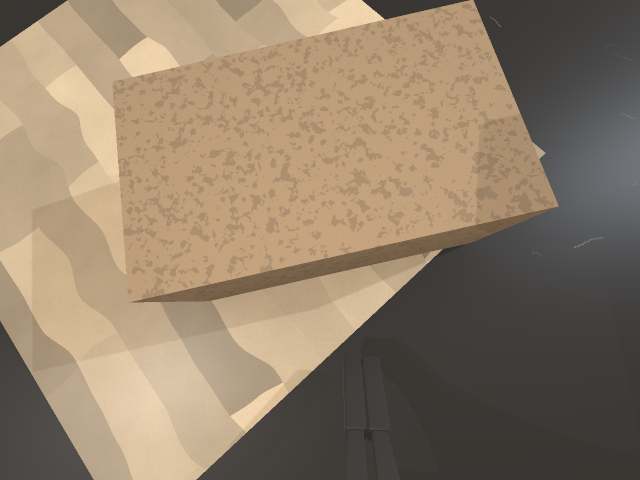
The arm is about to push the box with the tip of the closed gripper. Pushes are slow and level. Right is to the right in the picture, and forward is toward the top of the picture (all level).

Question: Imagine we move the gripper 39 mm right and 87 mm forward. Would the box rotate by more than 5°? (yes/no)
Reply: yes

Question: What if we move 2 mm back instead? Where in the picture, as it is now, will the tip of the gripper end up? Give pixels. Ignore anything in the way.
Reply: (360, 367)
